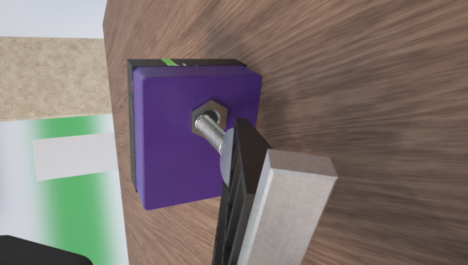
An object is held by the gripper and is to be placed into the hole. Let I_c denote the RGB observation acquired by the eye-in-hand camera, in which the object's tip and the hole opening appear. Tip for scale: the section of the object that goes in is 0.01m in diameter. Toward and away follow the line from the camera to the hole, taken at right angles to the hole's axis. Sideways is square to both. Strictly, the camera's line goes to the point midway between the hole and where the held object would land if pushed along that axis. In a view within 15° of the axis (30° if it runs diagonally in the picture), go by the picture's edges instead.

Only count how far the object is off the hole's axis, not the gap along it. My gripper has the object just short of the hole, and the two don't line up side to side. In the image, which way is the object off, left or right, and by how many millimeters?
Left, 3.3 mm
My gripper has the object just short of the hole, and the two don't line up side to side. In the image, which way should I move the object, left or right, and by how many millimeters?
Right, 3.3 mm
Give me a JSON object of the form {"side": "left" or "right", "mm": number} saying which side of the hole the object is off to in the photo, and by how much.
{"side": "left", "mm": 3.3}
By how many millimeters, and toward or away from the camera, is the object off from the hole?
2.9 mm toward the camera.
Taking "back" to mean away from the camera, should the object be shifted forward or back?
back
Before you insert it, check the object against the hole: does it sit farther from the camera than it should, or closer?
Closer
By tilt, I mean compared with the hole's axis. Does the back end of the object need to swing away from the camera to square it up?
No
